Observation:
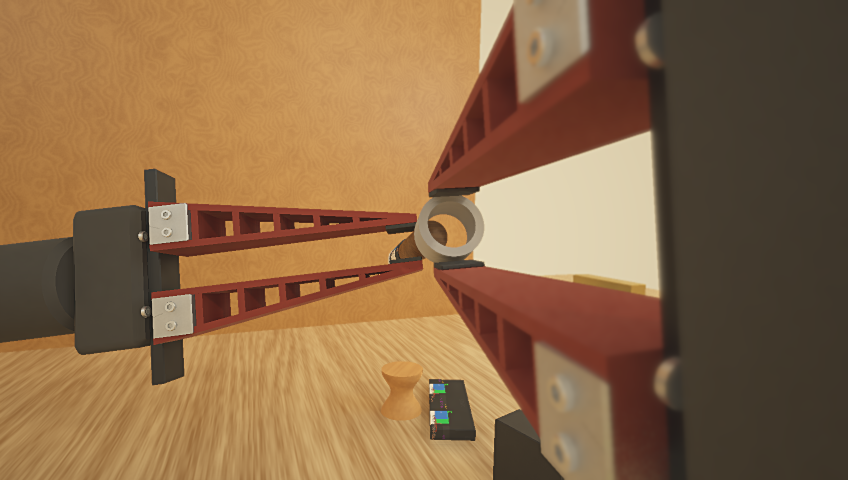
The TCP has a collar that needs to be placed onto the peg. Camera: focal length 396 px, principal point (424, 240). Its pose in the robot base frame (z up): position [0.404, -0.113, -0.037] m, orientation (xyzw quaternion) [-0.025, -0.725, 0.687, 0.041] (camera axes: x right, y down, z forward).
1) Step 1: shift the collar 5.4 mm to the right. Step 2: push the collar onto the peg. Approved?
Not yet. That move goes the wrong way. Swing the collar's tail end 11° toward the bottom of the picture, pivoting on its leading end. Shift the collar 5.4 mm to the left. Then push it straight on.
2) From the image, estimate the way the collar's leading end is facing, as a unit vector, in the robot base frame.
[0.06, -0.93, -0.37]
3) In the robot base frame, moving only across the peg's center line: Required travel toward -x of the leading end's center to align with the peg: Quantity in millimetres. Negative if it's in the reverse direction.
-5.3
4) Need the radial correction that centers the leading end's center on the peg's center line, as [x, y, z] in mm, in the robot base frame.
[5.3, 0.5, -0.3]
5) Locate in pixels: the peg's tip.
(431, 236)
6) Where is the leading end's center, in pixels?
(444, 235)
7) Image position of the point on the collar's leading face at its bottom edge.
(446, 265)
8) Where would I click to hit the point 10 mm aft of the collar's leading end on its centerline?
(449, 227)
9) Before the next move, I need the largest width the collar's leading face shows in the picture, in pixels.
62
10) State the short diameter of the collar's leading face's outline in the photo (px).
57
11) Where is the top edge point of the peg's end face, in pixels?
(431, 220)
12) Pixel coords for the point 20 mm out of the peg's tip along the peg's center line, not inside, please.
(441, 229)
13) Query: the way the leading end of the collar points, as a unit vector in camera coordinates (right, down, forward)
[-0.15, 0.31, 0.94]
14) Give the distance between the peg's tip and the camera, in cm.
17.5 cm
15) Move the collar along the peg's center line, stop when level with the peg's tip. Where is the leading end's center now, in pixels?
(443, 236)
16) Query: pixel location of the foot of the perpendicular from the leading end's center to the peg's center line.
(432, 235)
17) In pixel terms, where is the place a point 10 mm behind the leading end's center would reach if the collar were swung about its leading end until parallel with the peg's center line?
(450, 232)
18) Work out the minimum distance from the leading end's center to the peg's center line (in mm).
5.4
